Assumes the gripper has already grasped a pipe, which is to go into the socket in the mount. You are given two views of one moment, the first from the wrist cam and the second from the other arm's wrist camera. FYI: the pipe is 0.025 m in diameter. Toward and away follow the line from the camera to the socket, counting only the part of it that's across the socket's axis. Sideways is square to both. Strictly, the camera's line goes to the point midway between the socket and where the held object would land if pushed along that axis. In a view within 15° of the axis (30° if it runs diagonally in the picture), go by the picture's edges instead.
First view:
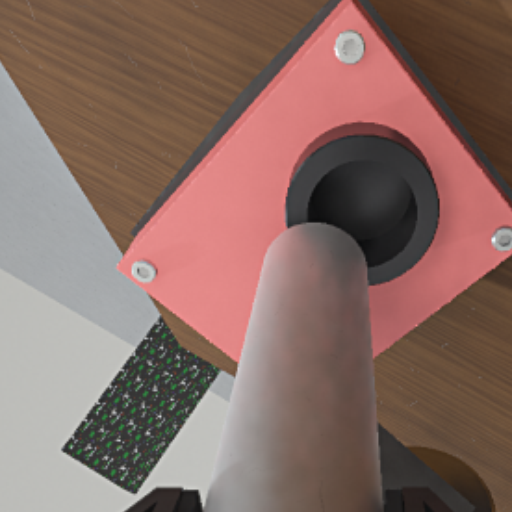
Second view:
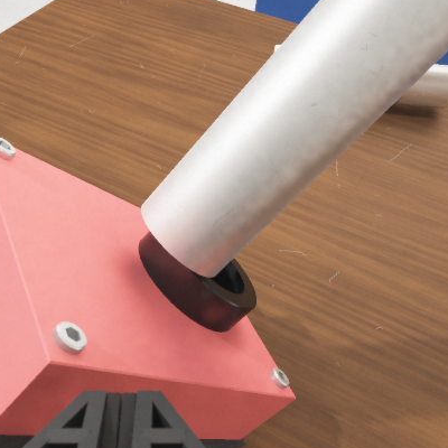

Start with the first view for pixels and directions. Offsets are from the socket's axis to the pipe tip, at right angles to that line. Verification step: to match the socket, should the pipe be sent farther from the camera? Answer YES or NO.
NO
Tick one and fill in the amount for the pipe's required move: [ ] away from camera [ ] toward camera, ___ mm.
Toward camera, 13.1 mm
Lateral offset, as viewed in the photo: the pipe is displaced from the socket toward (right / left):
Left
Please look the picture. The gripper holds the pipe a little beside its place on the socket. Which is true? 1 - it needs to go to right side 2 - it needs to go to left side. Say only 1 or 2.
1
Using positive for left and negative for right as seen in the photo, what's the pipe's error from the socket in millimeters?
+10.7 mm
